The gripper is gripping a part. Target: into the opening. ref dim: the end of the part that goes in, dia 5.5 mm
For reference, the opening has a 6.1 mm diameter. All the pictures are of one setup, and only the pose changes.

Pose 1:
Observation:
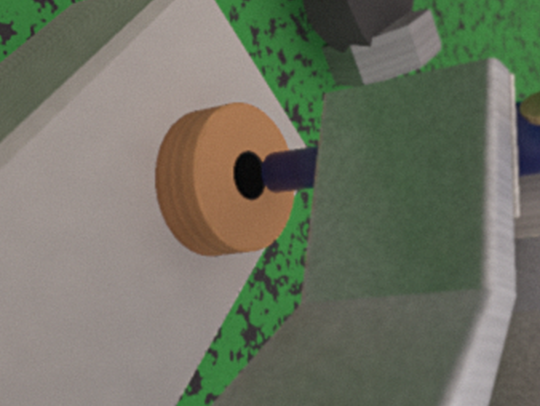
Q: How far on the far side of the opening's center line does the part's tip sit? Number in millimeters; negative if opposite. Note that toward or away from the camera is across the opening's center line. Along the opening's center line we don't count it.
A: 1.8
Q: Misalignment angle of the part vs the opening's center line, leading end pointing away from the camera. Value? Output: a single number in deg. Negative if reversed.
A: -4
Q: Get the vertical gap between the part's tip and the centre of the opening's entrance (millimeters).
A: 2.4 mm

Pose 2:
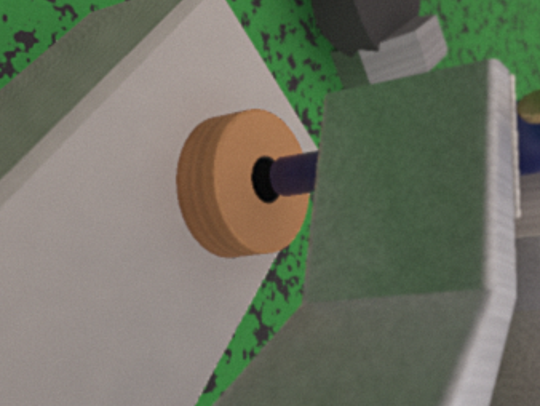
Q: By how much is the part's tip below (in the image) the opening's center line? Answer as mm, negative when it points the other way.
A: 0.0
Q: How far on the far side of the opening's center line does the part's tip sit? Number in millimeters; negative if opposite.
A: 0.0
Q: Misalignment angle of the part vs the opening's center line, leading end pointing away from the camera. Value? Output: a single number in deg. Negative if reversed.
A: 0
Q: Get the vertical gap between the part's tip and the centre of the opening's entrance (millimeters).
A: 2.7 mm

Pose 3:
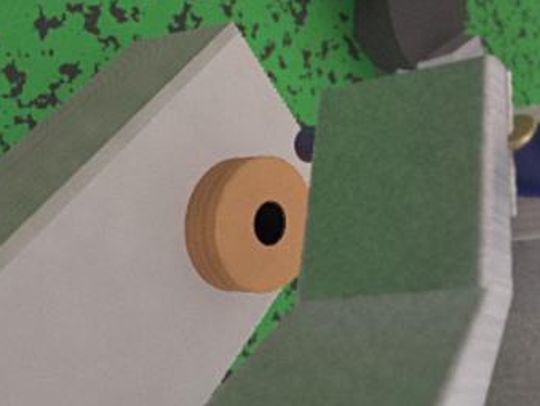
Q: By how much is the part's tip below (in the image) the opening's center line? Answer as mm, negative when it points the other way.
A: -11.3
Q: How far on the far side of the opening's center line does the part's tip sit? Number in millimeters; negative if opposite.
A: 0.8
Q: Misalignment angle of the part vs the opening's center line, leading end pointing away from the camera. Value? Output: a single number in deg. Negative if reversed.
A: 8
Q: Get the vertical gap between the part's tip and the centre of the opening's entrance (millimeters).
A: 7.1 mm

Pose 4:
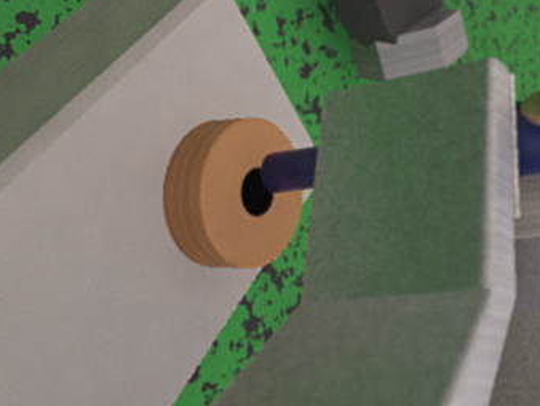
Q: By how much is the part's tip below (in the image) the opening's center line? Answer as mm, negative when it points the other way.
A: -2.4
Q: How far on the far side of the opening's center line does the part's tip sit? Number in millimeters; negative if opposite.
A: 0.9
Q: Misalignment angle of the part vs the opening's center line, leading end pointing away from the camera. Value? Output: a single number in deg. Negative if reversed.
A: -6
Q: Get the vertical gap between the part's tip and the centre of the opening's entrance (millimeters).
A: 1.7 mm

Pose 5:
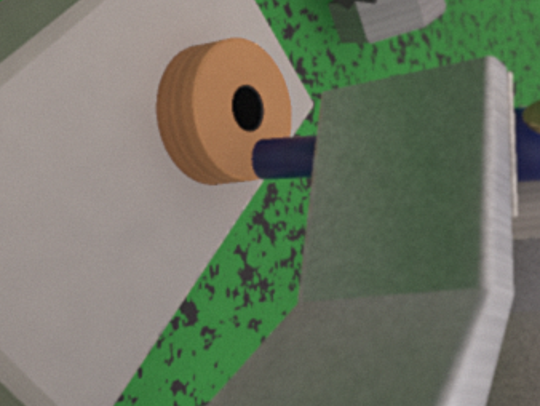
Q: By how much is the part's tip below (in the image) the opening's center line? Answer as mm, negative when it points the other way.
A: 7.1
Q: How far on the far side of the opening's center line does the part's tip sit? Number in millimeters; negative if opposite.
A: -2.9
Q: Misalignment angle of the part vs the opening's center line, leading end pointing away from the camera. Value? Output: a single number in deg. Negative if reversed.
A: -8
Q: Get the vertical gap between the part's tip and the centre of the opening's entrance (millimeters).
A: 3.6 mm

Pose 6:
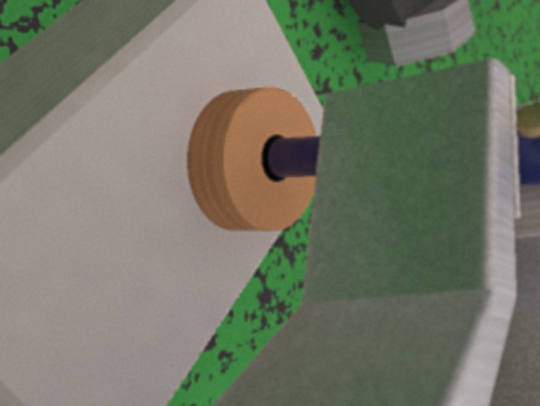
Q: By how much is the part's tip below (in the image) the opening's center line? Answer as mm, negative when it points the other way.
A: -0.1
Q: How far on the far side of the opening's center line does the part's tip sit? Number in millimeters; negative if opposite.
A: -0.2
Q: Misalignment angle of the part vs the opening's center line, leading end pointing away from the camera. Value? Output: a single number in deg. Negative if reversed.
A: 0
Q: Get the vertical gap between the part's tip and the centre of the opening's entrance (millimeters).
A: 0.8 mm

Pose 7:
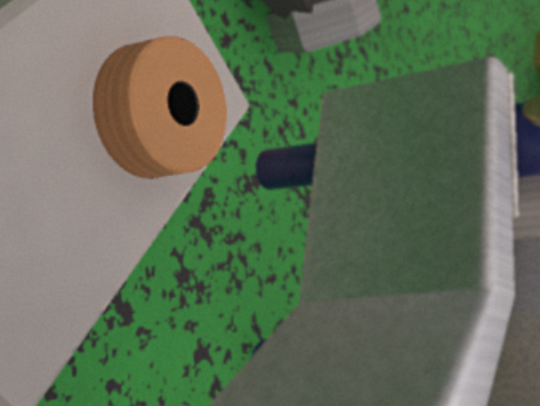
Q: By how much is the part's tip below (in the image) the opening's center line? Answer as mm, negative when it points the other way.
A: 10.9
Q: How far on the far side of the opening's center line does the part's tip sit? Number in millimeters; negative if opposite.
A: -3.2
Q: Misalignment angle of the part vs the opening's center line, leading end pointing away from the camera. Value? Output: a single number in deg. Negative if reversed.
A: -3
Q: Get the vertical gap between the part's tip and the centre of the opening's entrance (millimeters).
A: 14.5 mm

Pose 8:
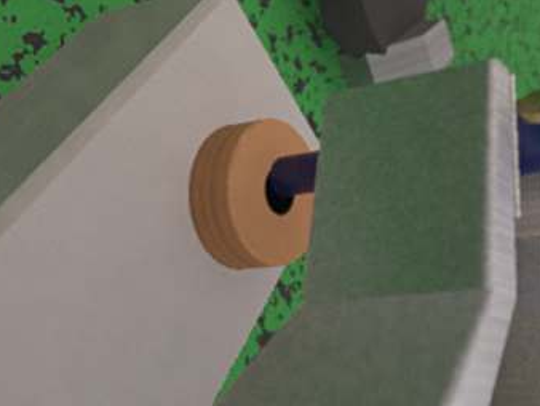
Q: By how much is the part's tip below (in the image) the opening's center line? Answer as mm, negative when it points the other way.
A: -1.8
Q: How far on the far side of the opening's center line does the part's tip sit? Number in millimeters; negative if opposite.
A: 0.6
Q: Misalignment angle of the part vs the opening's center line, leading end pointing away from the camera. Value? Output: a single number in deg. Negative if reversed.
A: 1
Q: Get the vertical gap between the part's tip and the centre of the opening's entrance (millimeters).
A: 0.2 mm
